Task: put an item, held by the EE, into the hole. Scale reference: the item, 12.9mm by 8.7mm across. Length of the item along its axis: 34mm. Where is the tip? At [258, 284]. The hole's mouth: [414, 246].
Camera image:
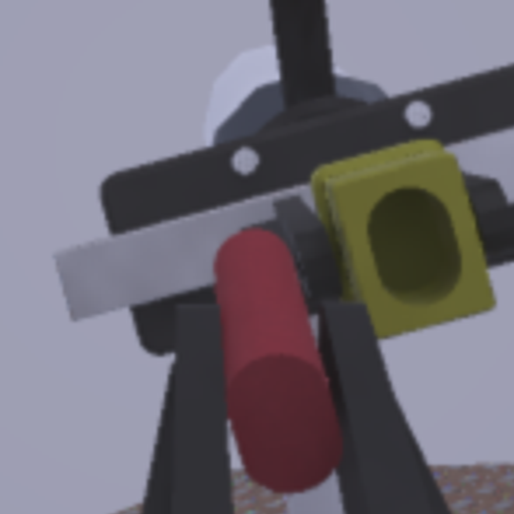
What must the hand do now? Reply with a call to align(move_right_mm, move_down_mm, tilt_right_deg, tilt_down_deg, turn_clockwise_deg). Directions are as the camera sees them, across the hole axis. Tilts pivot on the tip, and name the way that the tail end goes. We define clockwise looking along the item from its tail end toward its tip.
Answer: align(18.2, -3.5, -3, -14, 0)
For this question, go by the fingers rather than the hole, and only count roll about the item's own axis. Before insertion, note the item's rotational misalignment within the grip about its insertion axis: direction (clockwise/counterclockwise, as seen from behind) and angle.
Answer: Counterclockwise, 15°
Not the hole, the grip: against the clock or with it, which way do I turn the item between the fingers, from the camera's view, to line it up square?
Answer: with
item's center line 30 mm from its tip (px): [280, 404]
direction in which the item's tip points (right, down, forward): [-0.03, -0.24, 0.97]
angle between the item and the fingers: 9°
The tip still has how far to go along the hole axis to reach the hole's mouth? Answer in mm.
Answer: Hard to tell when looking along the axis: about 5 to 21 mm. A look from the side would settle it.
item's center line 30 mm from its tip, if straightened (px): [260, 324]
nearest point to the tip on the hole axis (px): [424, 252]
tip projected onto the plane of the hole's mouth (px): [257, 276]
